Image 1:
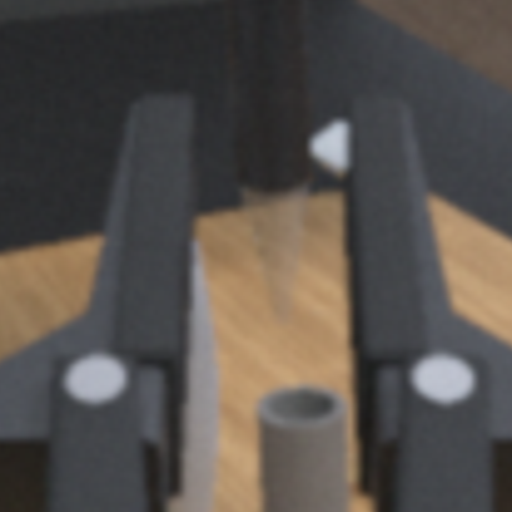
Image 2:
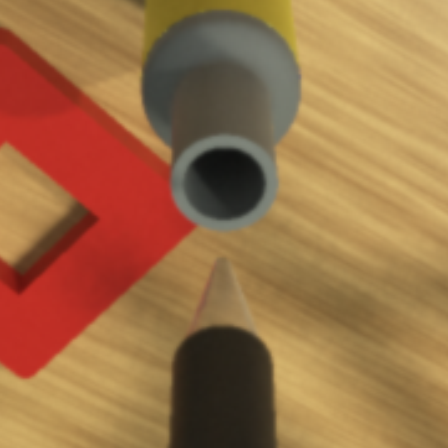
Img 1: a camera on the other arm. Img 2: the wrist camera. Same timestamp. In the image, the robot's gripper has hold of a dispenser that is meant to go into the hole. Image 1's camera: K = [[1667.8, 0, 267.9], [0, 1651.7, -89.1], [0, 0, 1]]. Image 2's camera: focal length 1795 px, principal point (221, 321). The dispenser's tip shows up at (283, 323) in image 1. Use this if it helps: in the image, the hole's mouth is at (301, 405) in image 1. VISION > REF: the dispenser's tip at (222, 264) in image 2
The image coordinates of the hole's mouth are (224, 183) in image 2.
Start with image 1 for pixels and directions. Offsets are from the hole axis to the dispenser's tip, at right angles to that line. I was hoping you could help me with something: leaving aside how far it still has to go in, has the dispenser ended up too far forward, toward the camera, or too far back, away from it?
forward
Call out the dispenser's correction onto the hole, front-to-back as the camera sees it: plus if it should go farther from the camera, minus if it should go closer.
+2.8 mm
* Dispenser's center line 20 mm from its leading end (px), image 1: (276, 200)
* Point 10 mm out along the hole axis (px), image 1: (299, 346)
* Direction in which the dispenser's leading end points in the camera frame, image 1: [0.05, 0.98, 0.17]
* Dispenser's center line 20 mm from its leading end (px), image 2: (222, 349)
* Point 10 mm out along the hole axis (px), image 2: (225, 219)
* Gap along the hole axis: 0.0152 m
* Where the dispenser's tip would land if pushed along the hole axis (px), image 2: (220, 208)
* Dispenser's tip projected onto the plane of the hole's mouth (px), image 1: (286, 414)
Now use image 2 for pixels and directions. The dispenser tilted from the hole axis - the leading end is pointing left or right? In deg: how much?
1° right
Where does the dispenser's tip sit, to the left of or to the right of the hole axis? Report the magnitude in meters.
0.0006 m left
